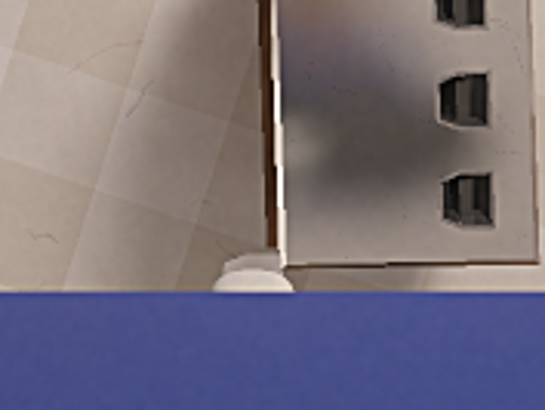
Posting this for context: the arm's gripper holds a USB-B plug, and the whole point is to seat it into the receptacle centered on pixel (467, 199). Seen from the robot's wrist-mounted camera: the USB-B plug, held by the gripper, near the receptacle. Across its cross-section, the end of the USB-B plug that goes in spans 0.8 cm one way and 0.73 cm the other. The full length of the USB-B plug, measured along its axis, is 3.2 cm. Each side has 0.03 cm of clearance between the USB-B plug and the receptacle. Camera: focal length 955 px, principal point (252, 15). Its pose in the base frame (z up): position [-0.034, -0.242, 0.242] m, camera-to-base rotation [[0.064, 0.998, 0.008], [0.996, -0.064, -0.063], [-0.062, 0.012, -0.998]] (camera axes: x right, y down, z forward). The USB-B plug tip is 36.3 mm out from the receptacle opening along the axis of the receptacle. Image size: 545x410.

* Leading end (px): (252, 284)

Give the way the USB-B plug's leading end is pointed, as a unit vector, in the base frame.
[0.01, -0.06, -1.00]

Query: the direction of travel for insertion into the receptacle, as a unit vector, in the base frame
[0.00, 0.00, -1.00]
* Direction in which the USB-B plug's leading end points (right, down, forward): [0.00, 0.00, 1.00]
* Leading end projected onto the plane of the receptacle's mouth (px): (265, 221)

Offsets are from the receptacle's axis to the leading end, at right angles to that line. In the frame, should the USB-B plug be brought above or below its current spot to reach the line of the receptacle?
Above

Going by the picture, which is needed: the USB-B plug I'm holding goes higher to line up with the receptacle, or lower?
higher

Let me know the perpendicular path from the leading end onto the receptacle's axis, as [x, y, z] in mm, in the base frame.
[-1.9, 33.7, 0.0]

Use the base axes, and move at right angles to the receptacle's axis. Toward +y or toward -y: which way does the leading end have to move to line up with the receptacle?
+y

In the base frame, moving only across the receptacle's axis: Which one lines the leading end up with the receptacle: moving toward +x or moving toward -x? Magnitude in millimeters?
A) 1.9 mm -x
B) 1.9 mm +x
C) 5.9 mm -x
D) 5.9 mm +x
A
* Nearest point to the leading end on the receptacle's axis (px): (513, 257)

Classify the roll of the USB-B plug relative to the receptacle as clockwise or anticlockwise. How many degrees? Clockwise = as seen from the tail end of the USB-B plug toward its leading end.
2° clockwise
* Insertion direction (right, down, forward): [0.06, -0.01, 1.00]

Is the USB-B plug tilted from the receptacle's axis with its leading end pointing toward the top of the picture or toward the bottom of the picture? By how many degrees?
Can't tell exactly from this view: probably between 29° up and 17° down. I'd look again from closer, or from another side.

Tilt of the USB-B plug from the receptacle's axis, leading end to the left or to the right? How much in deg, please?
Hard to tell from this view: somewhere between 22° left and 23° right. I'd look again from closer, or from another side.
